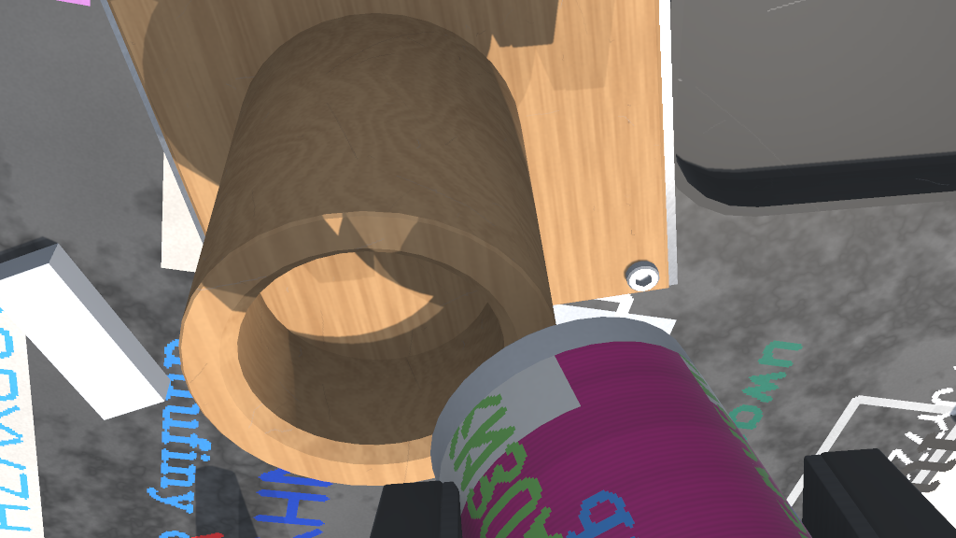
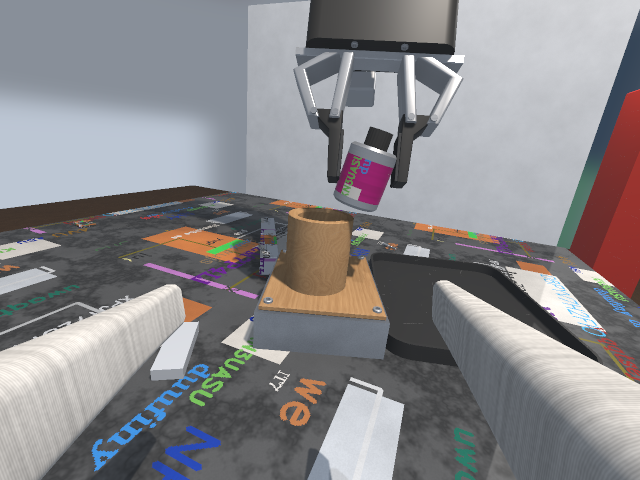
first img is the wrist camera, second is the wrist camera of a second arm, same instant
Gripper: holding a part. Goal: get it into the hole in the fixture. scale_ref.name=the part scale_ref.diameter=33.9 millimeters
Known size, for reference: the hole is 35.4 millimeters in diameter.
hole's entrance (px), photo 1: [372, 367]
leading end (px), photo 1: [559, 413]
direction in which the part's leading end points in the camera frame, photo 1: [-0.29, -0.59, 0.75]
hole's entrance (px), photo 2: [321, 214]
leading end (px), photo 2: [353, 204]
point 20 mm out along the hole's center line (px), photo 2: [323, 188]
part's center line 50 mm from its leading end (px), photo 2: [379, 136]
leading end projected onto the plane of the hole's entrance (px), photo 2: [352, 218]
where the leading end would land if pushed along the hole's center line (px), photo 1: [549, 353]

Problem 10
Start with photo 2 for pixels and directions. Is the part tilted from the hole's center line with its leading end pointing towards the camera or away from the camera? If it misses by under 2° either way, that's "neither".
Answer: neither

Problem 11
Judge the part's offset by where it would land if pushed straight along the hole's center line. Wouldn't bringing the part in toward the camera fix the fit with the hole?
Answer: No

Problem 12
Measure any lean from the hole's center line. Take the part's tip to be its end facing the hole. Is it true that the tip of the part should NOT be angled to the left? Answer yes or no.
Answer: yes

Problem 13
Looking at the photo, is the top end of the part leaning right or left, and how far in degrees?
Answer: Right, 13°
